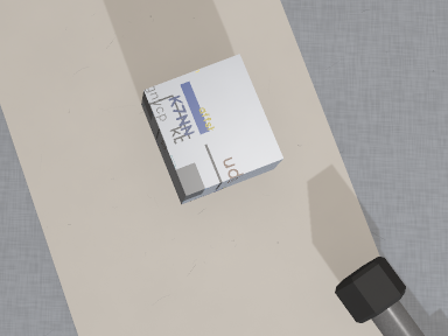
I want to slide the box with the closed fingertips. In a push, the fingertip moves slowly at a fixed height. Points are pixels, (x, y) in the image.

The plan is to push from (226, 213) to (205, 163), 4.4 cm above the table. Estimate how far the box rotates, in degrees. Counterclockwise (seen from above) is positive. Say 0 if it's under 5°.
-18
